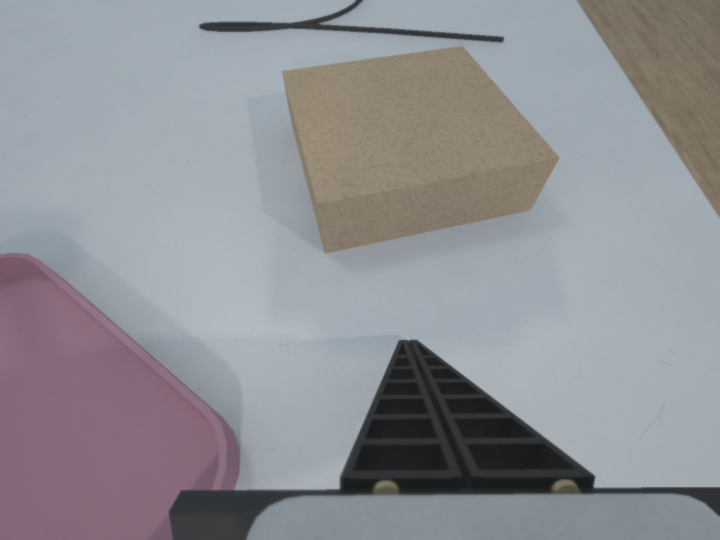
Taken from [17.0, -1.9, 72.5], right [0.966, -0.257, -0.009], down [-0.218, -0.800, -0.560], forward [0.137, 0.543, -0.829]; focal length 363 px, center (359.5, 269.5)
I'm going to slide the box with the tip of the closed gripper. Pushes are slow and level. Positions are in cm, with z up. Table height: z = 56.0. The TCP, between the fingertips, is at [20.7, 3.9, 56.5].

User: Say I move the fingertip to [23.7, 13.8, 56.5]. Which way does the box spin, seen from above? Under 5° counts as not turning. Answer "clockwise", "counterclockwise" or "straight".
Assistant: straight
